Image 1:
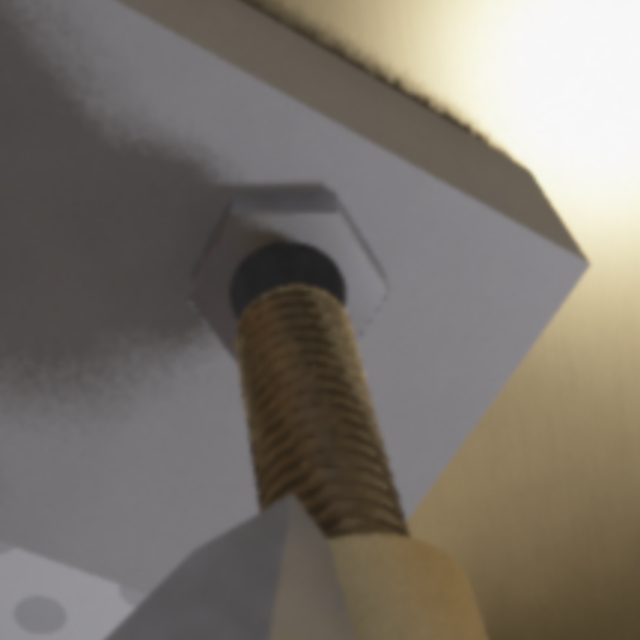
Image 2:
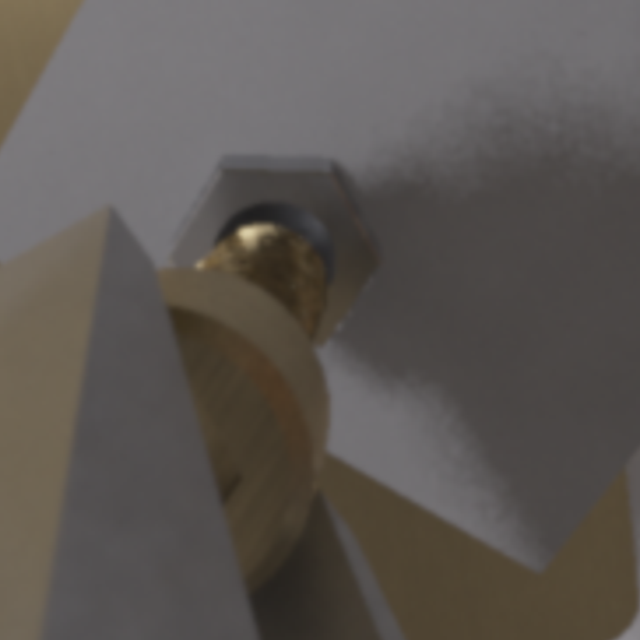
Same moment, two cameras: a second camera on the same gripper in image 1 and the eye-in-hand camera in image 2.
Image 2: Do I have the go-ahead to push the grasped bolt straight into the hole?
Not yet. Swing the grasped bolt's rear end 6 deg right and 9 deg to the far side, pivoting on its tip. Shift the grasped bolt 0.6 mm to the far side. Then guide it straight in.
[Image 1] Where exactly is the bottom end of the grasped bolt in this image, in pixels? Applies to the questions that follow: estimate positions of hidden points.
(293, 332)
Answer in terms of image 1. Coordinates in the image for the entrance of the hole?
(288, 295)
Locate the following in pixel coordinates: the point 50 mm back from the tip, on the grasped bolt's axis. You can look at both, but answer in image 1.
(353, 625)
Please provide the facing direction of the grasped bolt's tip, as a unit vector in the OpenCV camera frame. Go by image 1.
[-0.19, -0.66, 0.73]
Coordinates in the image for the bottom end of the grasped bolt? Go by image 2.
(267, 285)
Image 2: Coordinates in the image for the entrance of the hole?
(273, 261)
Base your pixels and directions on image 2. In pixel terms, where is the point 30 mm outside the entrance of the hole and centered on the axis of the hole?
(262, 358)
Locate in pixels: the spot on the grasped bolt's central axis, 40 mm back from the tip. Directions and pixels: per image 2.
(207, 376)
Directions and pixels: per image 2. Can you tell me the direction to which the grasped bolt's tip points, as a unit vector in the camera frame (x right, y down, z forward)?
[0.17, -0.09, 0.98]
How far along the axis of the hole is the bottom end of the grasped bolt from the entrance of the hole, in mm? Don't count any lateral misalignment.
10.3 mm
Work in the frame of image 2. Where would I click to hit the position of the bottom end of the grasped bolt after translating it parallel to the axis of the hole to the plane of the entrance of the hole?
(270, 256)
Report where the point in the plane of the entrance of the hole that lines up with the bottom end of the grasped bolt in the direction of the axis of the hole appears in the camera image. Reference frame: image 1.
(291, 299)
